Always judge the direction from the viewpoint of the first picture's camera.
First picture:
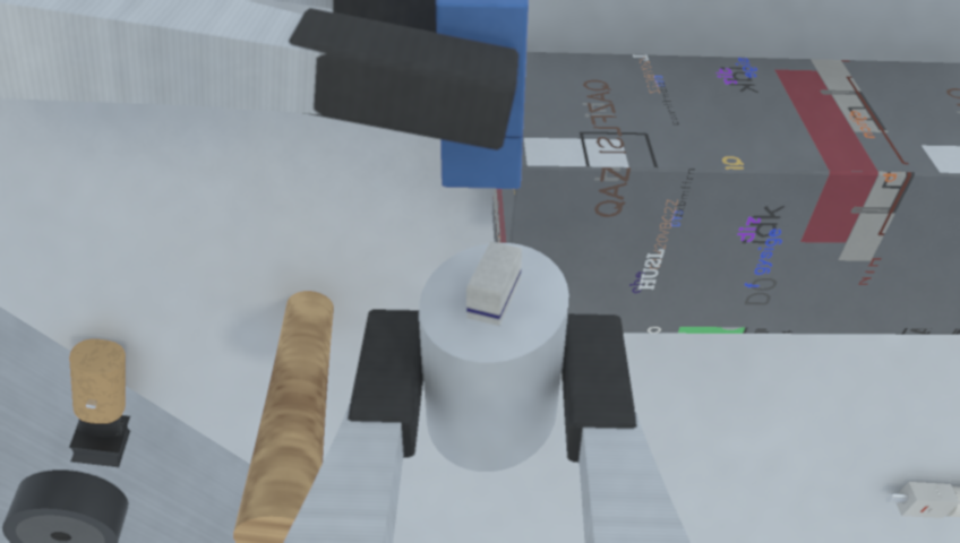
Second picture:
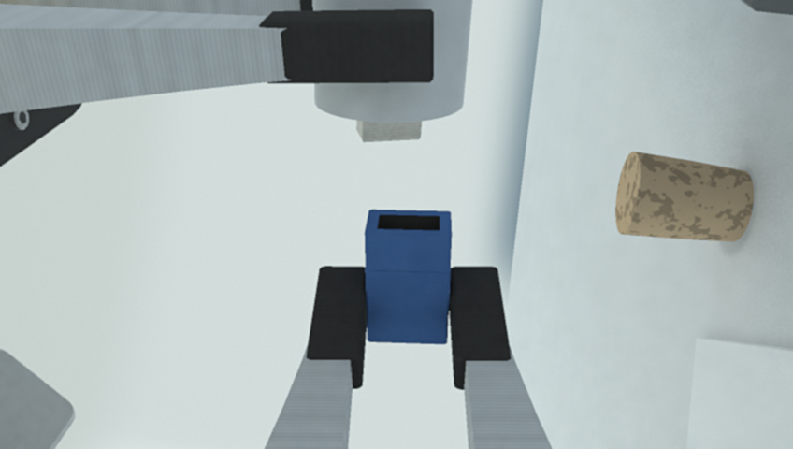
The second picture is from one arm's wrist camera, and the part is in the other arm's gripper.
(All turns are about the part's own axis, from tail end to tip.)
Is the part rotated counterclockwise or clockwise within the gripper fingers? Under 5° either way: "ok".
clockwise
